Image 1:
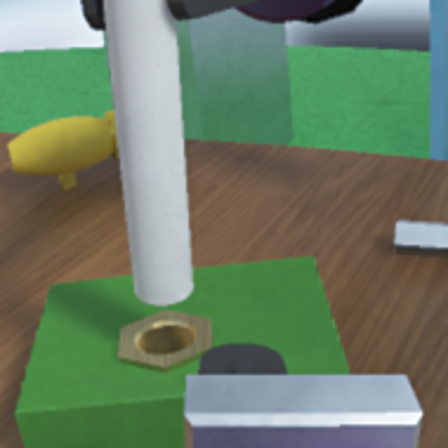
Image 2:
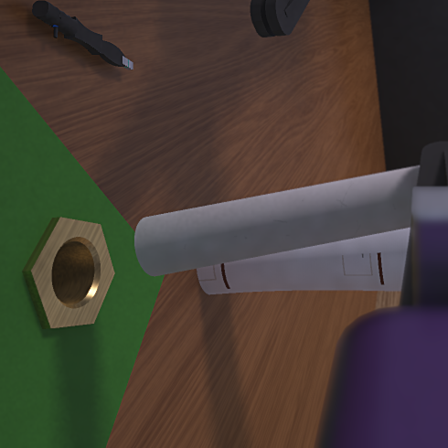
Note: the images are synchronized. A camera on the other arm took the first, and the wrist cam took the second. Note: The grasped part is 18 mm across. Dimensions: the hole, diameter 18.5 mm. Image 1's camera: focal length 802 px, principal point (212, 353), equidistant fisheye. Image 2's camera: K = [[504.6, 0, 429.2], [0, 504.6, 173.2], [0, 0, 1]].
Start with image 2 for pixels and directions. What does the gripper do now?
Swing the grasped part's tail end 7° toward the bottom of the picture, pivoting on its tip. Shift the grasped part 6.0 mm toward the bottom of the picture and 1.3 mm nearer to the camera. Then guide it straight in.
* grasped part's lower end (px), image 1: (163, 288)
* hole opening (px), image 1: (165, 336)
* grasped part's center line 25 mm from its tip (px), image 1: (157, 217)
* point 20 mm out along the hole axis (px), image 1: (157, 283)
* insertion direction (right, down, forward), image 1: [0.10, 0.83, 0.55]
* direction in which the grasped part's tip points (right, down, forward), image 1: [0.04, 0.77, 0.63]
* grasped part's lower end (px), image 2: (151, 246)
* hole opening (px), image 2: (77, 272)
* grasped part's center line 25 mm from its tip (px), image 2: (234, 230)
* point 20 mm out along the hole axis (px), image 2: (145, 267)
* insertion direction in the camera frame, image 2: [-1.00, 0.07, 0.00]
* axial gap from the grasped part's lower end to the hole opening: 21.2 mm
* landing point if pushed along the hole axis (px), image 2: (81, 251)
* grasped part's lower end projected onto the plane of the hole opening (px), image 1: (172, 345)
